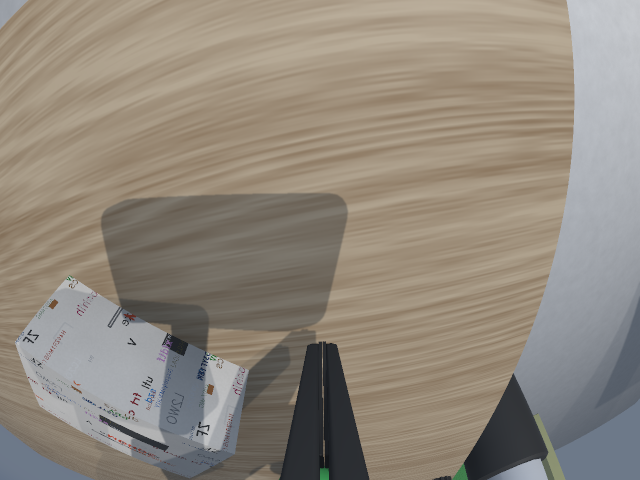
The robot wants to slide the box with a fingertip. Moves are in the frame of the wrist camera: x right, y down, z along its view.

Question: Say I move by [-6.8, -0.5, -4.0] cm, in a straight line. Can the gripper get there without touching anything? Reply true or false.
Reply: true
